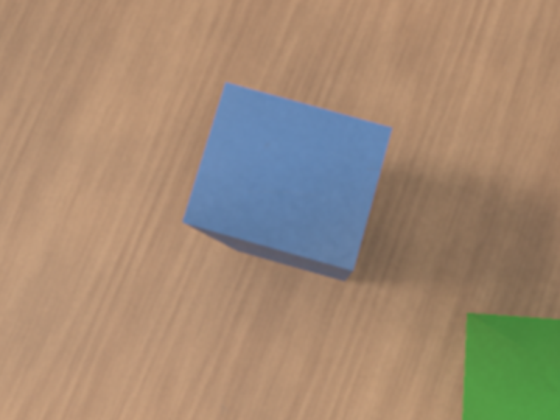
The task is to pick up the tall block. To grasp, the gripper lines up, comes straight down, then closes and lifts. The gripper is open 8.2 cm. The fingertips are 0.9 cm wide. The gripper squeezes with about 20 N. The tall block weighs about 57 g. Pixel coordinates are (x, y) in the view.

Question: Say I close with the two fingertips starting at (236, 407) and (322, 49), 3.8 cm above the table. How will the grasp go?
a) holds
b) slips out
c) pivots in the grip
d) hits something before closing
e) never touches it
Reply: a
